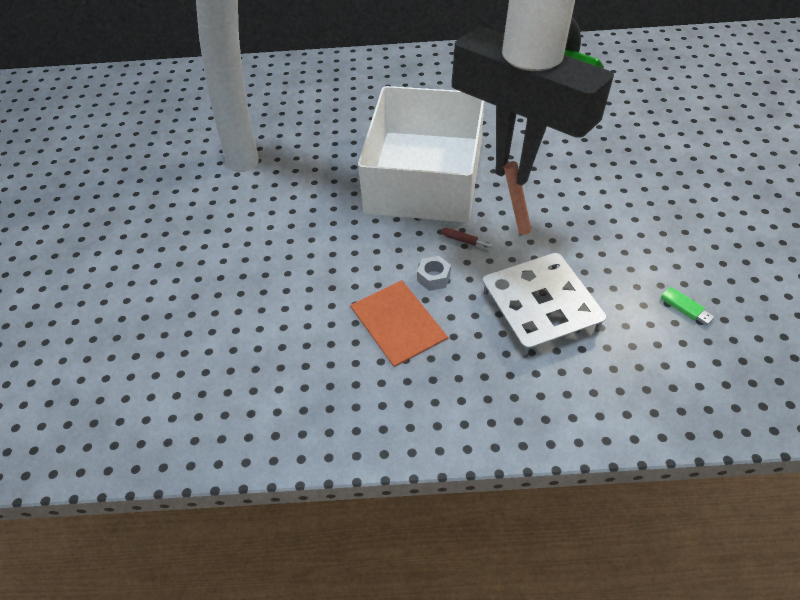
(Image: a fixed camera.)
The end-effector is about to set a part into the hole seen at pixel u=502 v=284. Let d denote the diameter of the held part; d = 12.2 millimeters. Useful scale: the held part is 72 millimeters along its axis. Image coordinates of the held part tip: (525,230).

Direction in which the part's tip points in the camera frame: [0.30, 0.73, 0.61]
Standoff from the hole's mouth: 73 mm
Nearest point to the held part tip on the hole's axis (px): (508,234)
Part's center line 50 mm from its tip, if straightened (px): (531,190)
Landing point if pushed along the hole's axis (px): (517,281)
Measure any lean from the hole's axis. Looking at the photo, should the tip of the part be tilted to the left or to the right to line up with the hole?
To the left.
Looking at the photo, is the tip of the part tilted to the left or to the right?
To the right.
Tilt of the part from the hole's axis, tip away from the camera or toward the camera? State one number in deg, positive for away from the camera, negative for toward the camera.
-8
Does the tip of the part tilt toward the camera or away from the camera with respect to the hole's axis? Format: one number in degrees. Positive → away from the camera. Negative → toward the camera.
-8
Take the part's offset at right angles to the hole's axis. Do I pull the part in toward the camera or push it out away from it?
Pull it in toward the camera, 7 mm.
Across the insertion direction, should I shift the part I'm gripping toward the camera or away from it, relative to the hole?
I should shift it toward the camera.
